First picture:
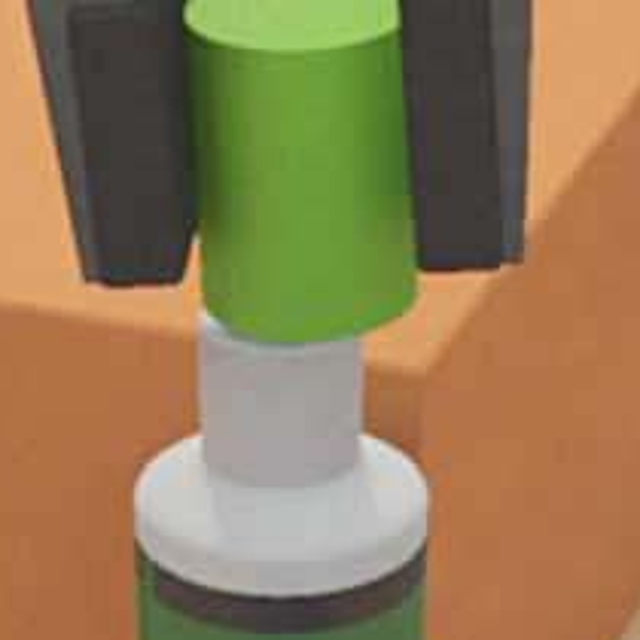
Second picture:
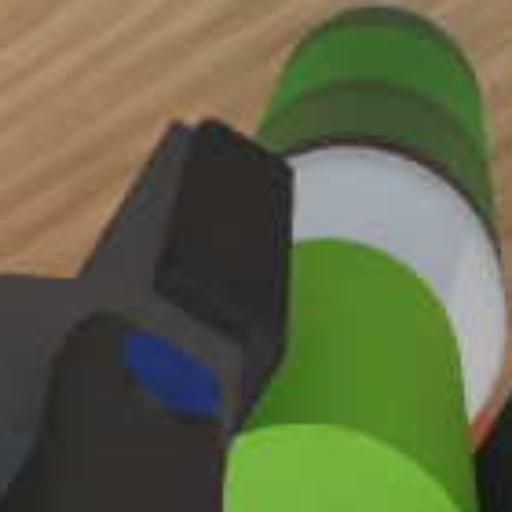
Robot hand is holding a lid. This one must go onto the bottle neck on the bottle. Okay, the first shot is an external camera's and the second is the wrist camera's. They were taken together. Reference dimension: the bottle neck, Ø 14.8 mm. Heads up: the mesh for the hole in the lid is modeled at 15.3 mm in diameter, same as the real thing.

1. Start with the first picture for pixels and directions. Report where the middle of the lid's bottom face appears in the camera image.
x=310, y=296
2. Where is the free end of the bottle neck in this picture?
x=281, y=317
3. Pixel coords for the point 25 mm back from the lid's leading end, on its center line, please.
x=300, y=26
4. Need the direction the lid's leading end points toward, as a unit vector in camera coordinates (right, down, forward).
[0.04, 0.84, 0.53]
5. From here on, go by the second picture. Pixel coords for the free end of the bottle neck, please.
x=335, y=416
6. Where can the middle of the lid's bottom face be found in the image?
x=326, y=372
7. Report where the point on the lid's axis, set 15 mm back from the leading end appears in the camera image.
x=317, y=487
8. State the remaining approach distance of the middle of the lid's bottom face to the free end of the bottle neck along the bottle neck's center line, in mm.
4.0 mm
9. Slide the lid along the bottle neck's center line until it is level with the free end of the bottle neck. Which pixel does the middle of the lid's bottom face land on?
x=330, y=347
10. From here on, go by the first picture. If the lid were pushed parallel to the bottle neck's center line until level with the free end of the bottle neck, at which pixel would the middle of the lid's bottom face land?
x=309, y=337
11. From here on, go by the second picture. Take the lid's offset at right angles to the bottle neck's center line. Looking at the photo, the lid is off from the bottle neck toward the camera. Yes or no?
Yes
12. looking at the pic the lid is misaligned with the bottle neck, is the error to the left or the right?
to the left
